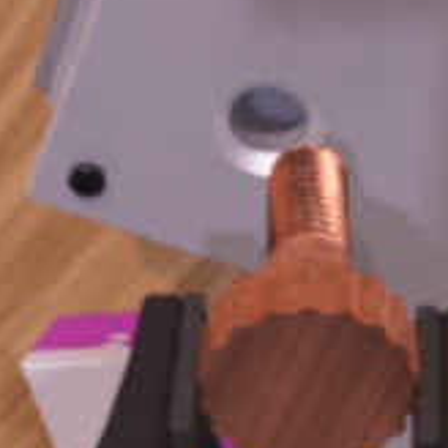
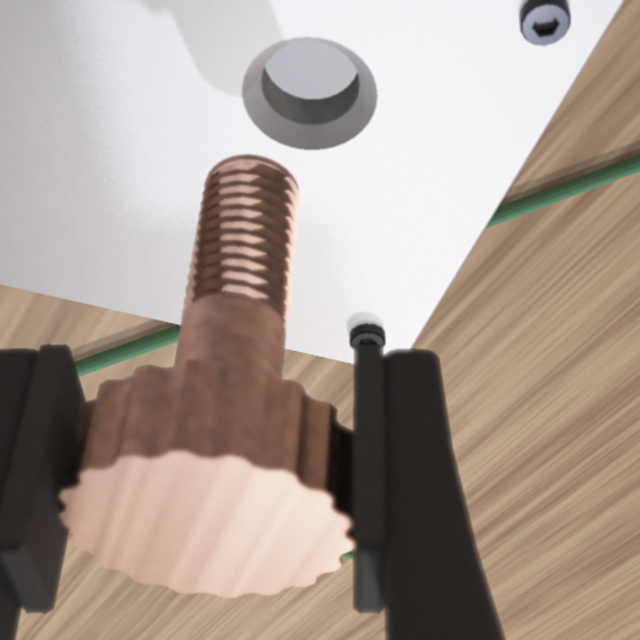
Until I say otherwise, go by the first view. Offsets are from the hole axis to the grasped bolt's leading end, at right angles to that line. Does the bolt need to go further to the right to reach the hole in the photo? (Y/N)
N

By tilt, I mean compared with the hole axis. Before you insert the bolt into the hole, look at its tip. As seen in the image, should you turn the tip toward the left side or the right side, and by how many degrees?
The right side, 2 degrees

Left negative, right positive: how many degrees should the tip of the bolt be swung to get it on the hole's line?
2°

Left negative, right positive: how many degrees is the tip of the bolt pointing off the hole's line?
-2°

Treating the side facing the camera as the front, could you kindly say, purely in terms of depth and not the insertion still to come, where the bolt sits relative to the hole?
In front of it

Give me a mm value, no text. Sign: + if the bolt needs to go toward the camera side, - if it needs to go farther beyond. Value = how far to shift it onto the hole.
-2

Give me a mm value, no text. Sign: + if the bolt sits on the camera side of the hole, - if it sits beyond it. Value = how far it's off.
2
